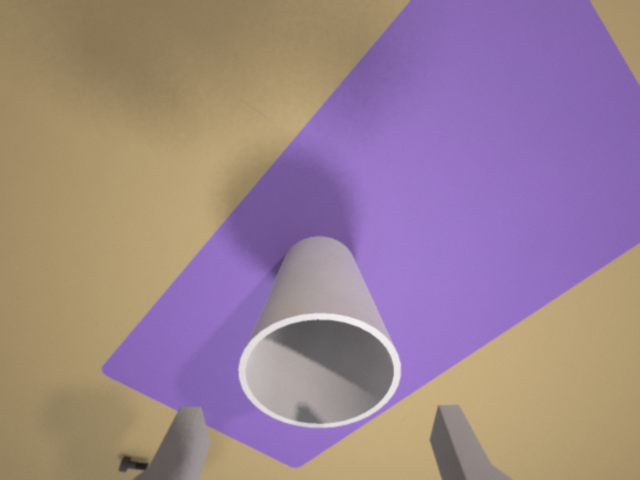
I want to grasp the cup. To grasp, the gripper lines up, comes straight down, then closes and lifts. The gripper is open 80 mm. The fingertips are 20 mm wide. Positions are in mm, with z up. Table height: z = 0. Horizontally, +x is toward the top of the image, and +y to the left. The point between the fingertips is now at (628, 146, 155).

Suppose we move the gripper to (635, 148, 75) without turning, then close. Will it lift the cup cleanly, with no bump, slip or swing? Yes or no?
No

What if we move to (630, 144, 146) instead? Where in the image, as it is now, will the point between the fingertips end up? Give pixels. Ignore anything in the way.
(324, 397)

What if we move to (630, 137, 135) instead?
(341, 372)

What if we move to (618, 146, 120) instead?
(319, 363)
